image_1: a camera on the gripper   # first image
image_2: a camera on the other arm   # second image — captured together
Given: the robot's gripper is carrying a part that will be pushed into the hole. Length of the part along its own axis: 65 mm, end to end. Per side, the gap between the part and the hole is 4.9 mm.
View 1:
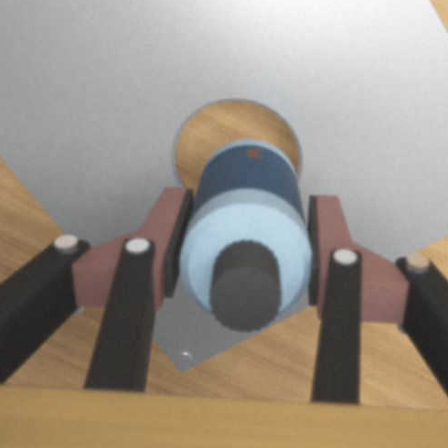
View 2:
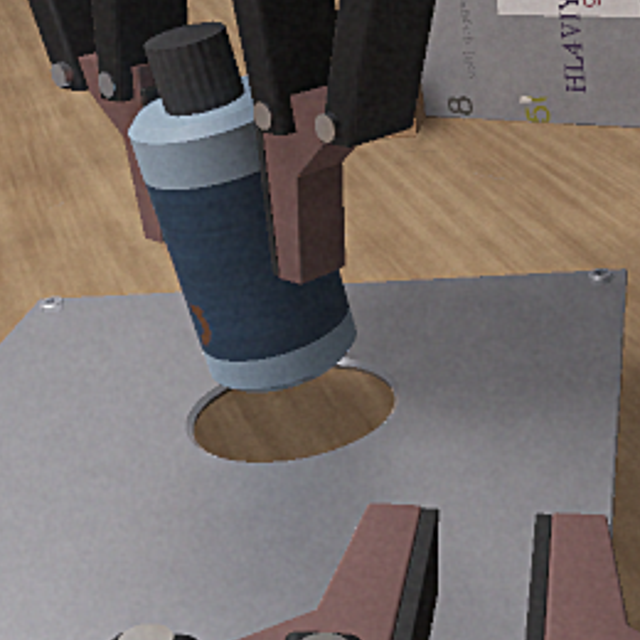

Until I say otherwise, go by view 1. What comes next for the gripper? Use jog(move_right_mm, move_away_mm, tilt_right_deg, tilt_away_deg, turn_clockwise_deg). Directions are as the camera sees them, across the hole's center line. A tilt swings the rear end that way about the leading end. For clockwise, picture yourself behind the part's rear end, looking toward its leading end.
jog(-4.8, -2.9, -3, 6, 0)
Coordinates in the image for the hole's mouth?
[236, 161]
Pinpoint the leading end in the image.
[248, 183]
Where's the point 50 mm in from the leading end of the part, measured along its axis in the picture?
[246, 263]
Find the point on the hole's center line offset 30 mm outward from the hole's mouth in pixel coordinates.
[226, 206]
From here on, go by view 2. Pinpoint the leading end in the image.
[286, 358]
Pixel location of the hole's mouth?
[293, 406]
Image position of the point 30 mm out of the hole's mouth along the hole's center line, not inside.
[266, 262]
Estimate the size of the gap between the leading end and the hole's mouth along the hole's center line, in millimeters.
7.5 mm
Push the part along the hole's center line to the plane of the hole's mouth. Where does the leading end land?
[292, 393]
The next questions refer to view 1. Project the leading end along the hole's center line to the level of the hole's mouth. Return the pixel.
[250, 172]
